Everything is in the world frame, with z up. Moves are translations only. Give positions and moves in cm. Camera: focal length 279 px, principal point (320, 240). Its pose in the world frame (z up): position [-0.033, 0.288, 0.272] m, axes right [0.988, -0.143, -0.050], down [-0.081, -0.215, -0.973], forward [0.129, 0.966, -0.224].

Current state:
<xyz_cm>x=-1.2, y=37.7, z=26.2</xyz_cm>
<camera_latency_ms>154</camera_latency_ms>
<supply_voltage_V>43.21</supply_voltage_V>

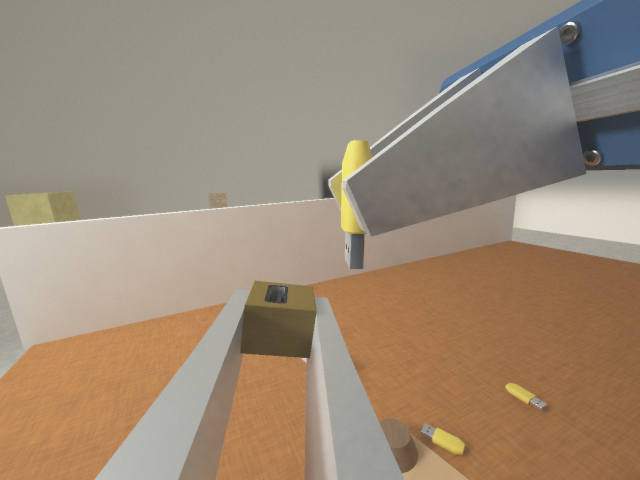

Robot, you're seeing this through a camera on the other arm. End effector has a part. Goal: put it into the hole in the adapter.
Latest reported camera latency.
154 ms

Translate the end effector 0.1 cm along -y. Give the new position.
x=-1.2, y=37.6, z=26.2
